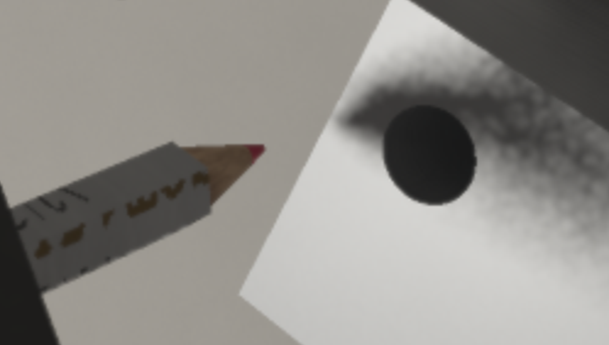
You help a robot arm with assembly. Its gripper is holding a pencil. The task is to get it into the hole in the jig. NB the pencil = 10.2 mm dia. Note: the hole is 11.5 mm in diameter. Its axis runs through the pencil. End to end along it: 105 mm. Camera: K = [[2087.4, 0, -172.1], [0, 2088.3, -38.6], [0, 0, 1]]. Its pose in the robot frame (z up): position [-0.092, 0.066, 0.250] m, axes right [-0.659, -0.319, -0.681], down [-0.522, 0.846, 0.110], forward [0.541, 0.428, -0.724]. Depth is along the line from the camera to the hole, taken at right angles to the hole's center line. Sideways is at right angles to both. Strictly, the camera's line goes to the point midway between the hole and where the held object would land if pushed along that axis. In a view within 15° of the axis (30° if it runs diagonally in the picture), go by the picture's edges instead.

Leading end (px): (261, 148)
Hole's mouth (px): (428, 155)
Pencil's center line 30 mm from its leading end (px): (105, 217)
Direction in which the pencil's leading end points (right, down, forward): [0.69, -0.18, 0.70]
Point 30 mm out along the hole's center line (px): (290, 207)
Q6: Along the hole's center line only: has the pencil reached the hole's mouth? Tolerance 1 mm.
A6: No
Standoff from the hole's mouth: 9.9 mm
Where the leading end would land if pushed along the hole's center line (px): (306, 133)
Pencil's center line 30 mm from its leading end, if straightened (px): (109, 198)
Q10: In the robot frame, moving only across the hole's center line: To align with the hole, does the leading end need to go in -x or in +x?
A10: -x
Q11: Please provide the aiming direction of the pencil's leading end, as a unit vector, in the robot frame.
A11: [0.01, -0.07, -1.00]
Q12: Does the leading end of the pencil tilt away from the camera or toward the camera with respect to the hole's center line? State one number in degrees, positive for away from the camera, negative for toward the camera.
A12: -3
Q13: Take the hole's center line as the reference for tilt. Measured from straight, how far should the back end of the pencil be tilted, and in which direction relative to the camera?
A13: 3°, toward the camera
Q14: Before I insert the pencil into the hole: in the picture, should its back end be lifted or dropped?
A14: Lifted
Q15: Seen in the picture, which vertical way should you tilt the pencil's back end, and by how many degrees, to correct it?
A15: Up, 3°
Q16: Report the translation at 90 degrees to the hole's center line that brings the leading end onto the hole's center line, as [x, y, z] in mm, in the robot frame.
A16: [-14.1, -6.8, 0.0]
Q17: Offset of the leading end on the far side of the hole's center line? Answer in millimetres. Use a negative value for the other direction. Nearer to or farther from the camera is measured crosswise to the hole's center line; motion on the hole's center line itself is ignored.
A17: 14.0
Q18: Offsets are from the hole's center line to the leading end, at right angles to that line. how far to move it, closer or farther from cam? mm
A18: closer, 14.0 mm
